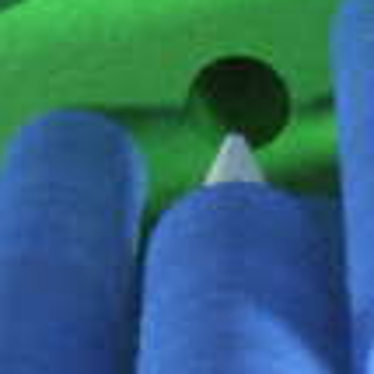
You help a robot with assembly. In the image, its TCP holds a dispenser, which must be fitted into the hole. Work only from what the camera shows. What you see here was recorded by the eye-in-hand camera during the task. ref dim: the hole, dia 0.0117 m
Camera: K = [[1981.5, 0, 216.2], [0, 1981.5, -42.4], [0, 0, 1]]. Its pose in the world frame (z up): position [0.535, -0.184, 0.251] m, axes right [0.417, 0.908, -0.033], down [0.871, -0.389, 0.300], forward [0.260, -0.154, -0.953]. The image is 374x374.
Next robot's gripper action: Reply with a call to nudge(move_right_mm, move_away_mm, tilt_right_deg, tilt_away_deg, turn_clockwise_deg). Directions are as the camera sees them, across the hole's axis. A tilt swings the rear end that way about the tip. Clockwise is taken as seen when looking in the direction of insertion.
nudge(0.1, -0.1, -2, 1, 0)
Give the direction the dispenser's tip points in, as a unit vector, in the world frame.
[0.00, -0.03, -1.00]
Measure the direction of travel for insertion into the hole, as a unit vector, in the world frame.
[0.00, 0.00, -1.00]
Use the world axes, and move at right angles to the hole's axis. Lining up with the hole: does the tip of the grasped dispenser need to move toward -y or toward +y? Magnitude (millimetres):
+y, 0.1 mm
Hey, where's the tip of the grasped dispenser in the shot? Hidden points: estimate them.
(234, 143)
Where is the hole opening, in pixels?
(238, 104)
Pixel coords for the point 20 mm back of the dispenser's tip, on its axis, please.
(236, 222)
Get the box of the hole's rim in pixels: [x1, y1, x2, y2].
[185, 55, 291, 153]
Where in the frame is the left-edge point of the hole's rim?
(185, 101)
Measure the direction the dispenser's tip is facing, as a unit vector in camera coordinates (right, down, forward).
[0.00, -0.28, 0.96]
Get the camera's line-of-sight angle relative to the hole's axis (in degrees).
22 degrees
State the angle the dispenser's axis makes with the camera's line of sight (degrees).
22 degrees
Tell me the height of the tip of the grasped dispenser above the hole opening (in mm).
10.9 mm
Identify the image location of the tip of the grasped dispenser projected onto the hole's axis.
(236, 143)
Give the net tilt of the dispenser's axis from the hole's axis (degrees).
2 degrees
